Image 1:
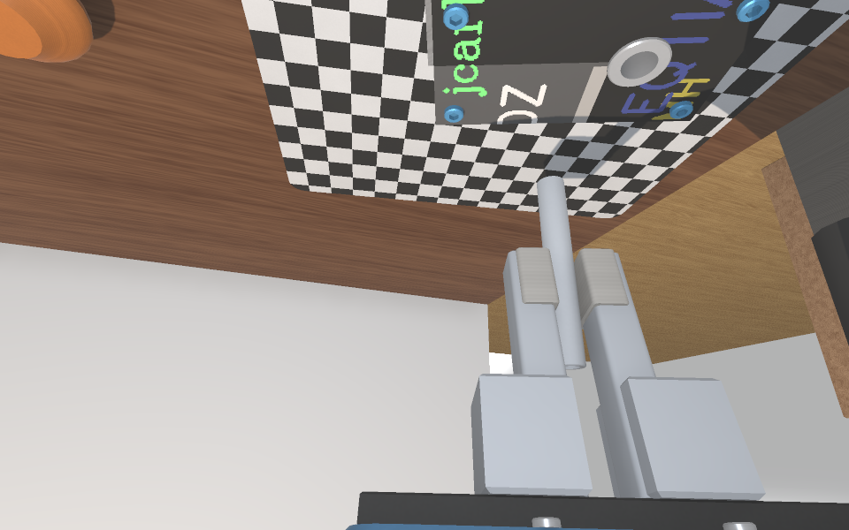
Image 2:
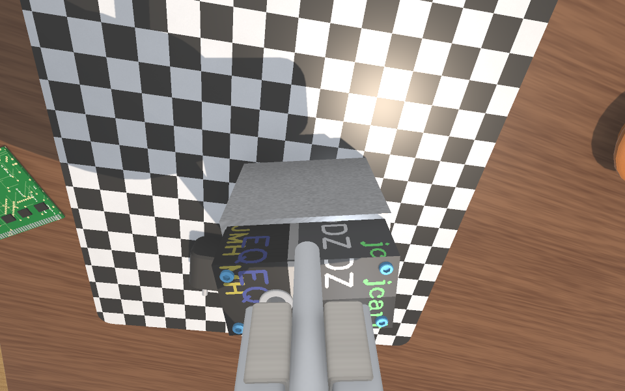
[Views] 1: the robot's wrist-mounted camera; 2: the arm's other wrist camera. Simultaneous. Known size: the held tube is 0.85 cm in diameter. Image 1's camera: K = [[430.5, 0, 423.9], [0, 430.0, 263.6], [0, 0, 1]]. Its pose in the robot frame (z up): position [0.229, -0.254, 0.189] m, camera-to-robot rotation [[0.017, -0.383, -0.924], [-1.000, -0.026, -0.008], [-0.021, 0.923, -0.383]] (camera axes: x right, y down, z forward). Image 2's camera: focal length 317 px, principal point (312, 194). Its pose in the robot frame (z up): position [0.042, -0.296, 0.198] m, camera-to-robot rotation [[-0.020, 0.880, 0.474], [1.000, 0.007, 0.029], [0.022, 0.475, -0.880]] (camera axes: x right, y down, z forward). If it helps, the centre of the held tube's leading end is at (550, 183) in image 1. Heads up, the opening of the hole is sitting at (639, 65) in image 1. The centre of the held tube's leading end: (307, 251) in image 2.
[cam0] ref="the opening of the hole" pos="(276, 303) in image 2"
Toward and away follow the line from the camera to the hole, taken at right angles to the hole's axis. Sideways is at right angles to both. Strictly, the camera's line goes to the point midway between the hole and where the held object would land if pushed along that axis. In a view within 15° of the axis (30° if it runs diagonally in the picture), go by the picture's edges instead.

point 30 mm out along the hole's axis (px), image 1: (661, 164)
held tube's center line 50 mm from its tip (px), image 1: (566, 335)
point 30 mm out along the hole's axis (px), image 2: (269, 370)
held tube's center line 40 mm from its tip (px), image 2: (308, 358)
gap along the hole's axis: 11.0 mm
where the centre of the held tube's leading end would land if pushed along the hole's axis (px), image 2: (306, 232)
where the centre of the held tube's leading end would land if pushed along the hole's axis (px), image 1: (547, 155)
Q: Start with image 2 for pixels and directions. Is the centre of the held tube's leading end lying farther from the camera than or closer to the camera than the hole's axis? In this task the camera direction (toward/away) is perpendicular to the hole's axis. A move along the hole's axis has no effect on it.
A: closer
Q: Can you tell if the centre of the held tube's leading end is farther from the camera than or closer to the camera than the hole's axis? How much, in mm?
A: closer, 38.0 mm
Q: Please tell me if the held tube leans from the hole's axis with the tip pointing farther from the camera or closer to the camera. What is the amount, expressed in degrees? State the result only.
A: 0°
